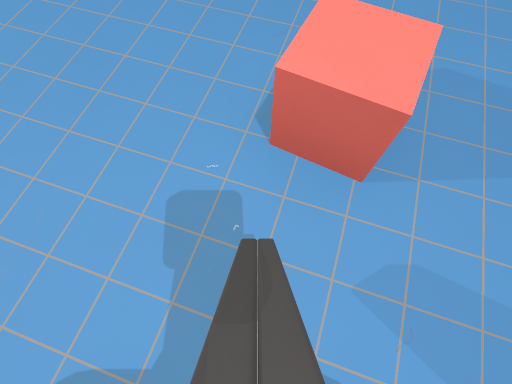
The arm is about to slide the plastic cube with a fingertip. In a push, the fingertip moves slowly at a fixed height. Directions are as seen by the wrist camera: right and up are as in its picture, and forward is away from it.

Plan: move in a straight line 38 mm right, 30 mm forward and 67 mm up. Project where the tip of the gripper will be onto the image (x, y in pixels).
(341, 93)

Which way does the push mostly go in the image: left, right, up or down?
up

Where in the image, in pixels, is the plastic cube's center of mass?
(344, 93)

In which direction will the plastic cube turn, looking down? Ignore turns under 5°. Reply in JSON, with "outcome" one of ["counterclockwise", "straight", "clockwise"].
{"outcome": "straight"}

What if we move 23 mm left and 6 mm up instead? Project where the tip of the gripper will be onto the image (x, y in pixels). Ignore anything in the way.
(189, 240)

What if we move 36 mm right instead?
(361, 257)

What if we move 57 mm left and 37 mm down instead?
(91, 364)

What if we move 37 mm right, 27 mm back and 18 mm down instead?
(404, 352)

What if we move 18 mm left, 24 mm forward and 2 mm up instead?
(215, 239)
